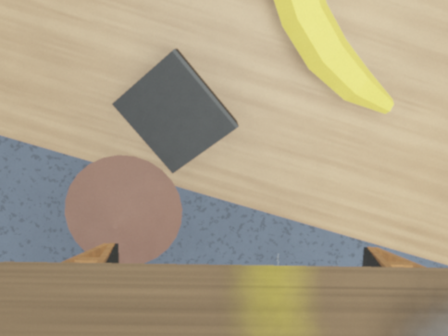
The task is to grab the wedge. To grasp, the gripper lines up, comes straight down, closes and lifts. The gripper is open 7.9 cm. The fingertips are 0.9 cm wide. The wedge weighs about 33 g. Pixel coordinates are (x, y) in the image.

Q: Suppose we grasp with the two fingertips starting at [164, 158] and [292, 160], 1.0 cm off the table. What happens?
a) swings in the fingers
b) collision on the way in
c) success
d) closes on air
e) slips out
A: e
